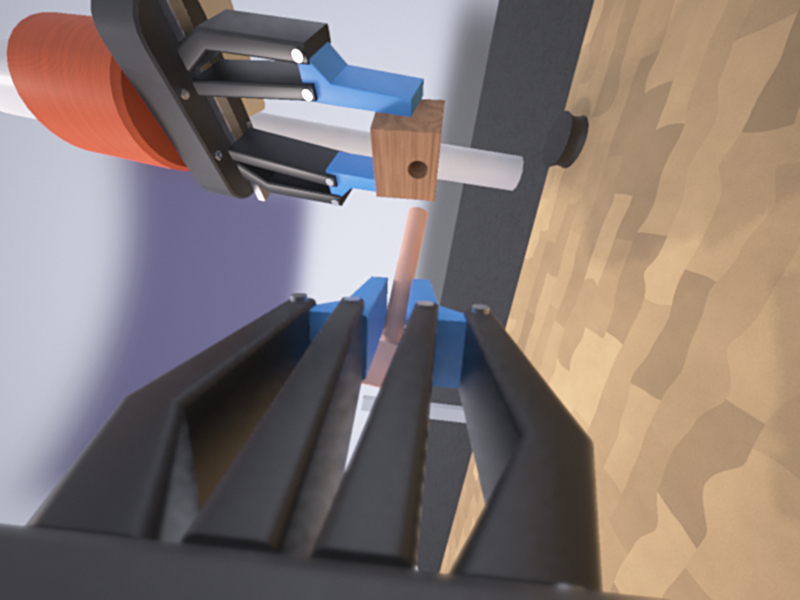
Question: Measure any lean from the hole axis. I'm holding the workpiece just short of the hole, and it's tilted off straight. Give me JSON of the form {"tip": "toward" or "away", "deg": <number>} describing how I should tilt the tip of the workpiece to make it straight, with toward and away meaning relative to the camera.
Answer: {"tip": "away", "deg": 22}
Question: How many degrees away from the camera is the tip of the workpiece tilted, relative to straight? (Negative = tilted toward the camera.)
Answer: -22°
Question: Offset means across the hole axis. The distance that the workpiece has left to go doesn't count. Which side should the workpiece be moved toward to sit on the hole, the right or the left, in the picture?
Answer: left
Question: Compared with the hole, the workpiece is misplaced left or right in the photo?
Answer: Right
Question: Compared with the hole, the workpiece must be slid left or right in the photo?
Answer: Left
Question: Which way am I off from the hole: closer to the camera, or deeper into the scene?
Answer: Deeper into the scene.
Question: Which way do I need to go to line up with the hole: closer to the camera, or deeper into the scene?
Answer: Closer to the camera.
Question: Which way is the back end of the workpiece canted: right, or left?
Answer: It's canted left.
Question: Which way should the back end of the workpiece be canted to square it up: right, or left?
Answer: It should be canted right.
